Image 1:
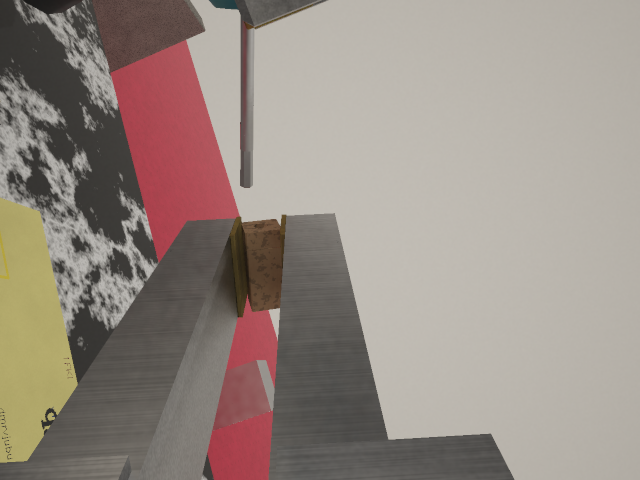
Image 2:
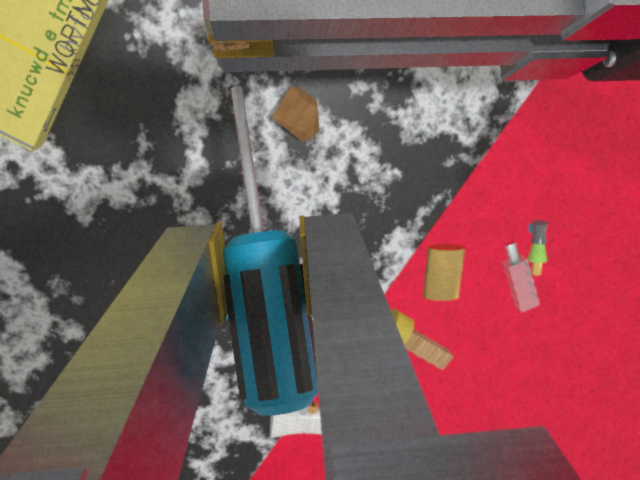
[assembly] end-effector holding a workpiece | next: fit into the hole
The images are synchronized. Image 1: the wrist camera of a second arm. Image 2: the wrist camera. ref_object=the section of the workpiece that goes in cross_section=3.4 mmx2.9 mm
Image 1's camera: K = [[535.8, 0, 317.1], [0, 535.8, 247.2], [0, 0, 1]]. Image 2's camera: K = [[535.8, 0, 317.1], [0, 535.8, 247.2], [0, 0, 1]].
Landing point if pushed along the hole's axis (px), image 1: (250, 227)
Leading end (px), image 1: (246, 186)

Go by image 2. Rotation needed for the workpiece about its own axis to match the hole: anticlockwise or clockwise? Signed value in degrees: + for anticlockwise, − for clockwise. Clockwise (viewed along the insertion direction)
+0.3
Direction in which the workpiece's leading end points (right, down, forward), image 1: [-0.06, 0.90, 0.42]

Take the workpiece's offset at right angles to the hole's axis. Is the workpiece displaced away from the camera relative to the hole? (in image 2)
Yes
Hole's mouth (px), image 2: (228, 43)
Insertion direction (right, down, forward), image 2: [-0.08, -1.00, -0.02]
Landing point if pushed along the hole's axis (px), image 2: (233, 47)

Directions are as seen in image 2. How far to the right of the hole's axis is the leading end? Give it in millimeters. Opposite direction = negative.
+1

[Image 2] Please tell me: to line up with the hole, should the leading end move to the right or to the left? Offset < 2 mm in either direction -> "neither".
neither
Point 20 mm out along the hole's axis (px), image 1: (255, 154)
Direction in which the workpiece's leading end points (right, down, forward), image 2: [-0.15, -0.99, 0.06]
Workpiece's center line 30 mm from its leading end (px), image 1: (247, 69)

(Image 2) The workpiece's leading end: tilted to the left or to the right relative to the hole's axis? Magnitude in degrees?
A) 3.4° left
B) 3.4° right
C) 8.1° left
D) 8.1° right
A
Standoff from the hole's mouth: 12 mm
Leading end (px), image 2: (236, 87)
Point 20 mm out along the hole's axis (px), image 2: (234, 114)

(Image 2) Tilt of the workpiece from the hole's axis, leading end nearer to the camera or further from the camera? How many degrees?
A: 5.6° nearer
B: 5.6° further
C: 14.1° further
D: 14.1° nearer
B

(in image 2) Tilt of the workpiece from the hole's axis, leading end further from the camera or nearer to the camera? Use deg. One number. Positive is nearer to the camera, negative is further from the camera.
-5.6
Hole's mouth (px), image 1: (261, 225)
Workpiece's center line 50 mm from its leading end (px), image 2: (261, 257)
